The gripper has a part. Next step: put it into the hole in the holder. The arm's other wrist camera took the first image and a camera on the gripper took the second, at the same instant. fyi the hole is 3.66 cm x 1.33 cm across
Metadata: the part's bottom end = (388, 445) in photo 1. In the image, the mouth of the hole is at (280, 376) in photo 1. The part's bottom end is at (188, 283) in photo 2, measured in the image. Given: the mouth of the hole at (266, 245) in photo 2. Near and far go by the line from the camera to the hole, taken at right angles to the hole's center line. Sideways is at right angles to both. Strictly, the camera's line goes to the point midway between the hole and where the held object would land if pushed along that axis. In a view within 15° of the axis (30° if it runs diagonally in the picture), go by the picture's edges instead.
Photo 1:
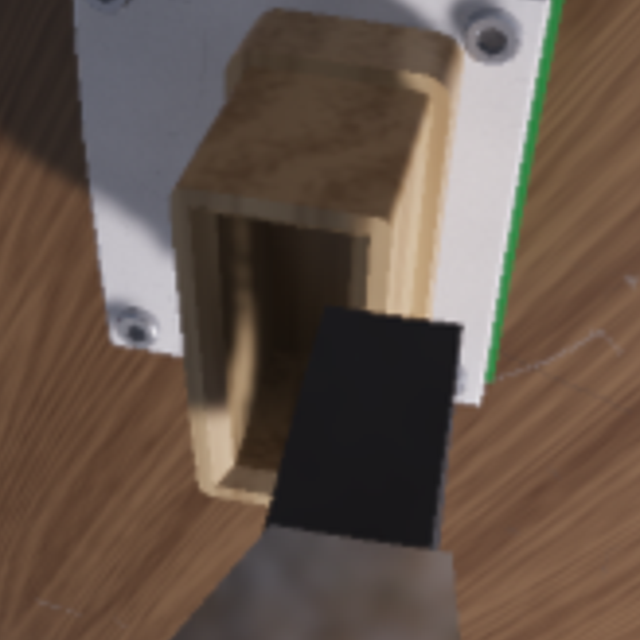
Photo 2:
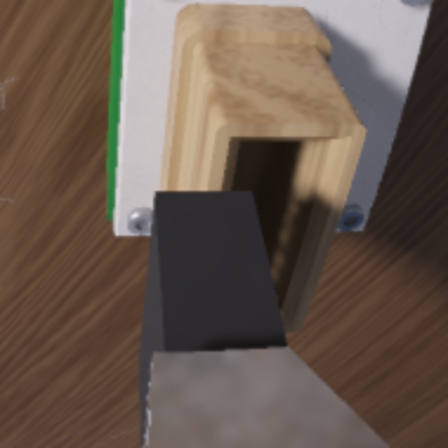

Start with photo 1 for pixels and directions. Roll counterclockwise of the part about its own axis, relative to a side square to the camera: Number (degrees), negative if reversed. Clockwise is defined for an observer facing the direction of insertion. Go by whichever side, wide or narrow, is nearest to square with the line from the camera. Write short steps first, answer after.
Across its leading end, its midline runs from (332, 437) to (443, 452)
Square to the camera, that would run from (332, 434) to (443, 456)
So it's rolled about 5° counterclockwise
=> 5

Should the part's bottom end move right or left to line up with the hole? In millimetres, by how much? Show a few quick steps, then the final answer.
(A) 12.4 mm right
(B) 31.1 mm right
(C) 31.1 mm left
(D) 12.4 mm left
Leading end at (388, 445), hole at (280, 376)
Gap along the axis ≈ 7.1 mm
Pushed straight in, it lands at (399, 394)
Its miss has a component of 119.8 px right
Scale that way ≈ 9.7 px/mm
Offset = 119.8 / 9.7 = 12.4 mm
=> D

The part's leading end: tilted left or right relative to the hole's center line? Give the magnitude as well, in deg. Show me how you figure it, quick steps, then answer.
Leading end at (388, 445)
10 mm back along its center line: (373, 525)
If it were straight, that would be at (370, 525)
The difference has a component of 2.3 px right
At about 10.86 px/mm, that's 2.3 / 10.86 = 0.2 mm
Its rear end leans asin(0.2 / 10) = 1° that way, so its leading end points left
=> Left, 1°

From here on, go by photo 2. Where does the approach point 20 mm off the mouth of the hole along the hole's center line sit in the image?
(294, 351)

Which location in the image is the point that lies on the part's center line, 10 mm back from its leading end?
(194, 339)

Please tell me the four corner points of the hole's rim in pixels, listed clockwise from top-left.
(242, 148), (335, 148), (283, 318), (207, 322)

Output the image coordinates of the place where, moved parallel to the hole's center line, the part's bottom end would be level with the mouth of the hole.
(184, 248)
